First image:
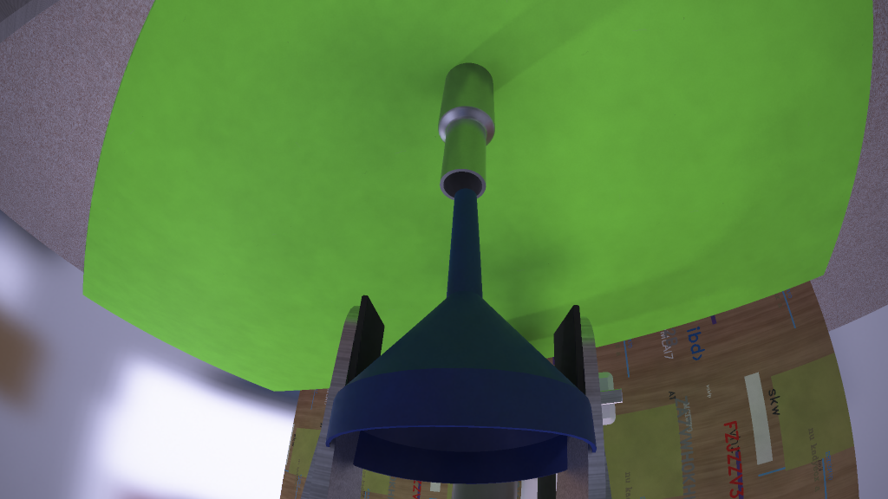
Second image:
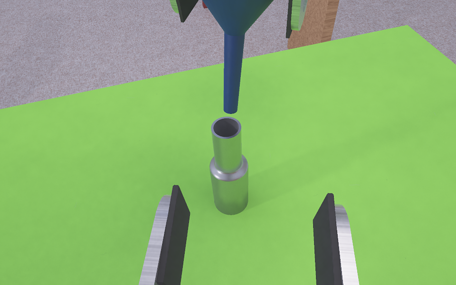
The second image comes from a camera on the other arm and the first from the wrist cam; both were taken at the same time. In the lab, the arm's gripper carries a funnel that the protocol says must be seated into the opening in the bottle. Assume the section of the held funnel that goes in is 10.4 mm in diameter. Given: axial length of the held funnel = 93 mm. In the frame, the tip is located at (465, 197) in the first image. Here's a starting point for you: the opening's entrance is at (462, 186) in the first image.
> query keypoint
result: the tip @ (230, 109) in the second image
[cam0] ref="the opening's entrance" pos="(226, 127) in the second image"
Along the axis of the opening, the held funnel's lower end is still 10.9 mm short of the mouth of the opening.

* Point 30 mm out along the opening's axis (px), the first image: (458, 246)
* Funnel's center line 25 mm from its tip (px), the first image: (465, 244)
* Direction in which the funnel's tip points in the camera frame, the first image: [0.05, -0.71, 0.70]
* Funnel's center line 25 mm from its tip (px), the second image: (232, 72)
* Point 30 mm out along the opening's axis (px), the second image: (223, 89)
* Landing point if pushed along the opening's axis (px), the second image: (231, 122)
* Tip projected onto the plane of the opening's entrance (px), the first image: (466, 177)
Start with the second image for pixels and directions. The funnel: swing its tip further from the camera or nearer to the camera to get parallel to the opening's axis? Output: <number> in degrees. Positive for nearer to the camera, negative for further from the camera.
-7
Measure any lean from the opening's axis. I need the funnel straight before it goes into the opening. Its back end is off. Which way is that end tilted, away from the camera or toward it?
Away from the camera.
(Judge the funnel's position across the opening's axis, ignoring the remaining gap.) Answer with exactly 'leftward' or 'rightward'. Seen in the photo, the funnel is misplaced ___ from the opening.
rightward
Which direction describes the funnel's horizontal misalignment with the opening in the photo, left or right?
Right
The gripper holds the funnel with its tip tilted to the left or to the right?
The tip is tilted to the left.
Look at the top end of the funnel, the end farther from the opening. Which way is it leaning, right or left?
Right
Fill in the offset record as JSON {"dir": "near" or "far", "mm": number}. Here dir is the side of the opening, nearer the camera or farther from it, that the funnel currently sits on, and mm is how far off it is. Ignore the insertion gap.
{"dir": "far", "mm": 4}
